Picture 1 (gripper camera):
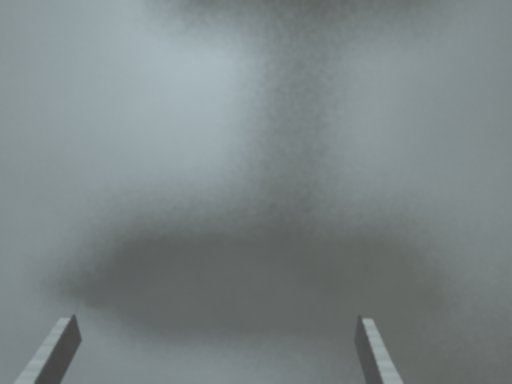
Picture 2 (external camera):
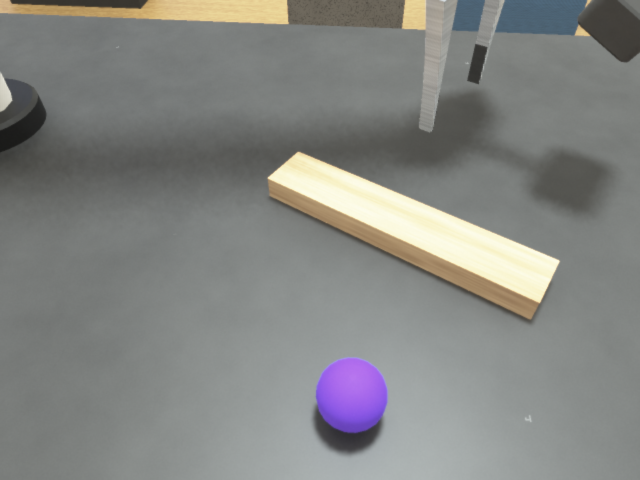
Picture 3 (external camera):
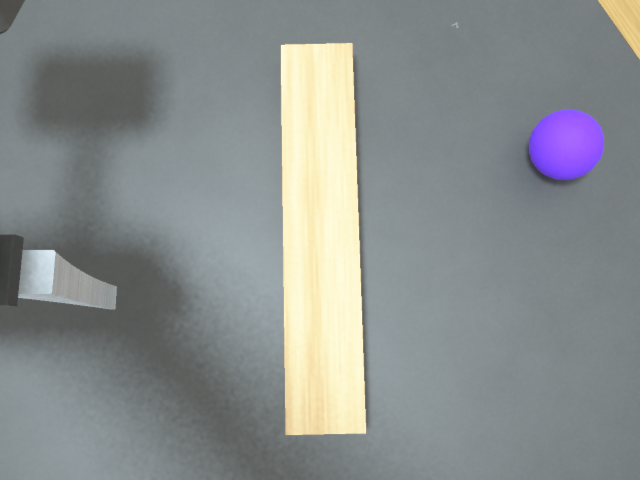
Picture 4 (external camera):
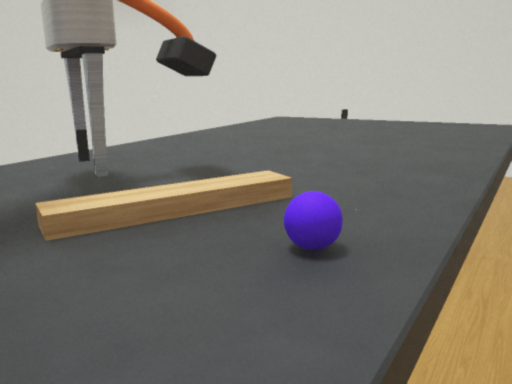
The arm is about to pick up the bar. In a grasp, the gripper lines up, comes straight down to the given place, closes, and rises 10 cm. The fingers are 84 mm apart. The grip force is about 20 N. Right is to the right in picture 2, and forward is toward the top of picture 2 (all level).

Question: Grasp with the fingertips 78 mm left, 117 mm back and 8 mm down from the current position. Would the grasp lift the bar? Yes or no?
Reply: Yes
